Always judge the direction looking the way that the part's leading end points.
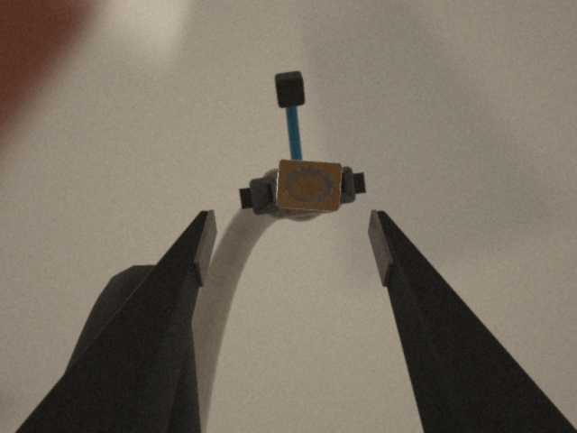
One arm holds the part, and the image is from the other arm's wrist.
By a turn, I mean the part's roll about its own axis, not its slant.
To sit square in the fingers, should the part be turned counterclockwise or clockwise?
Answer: Clockwise
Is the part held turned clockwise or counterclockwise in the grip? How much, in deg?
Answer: Counterclockwise, 11°
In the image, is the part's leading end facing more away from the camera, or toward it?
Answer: Toward
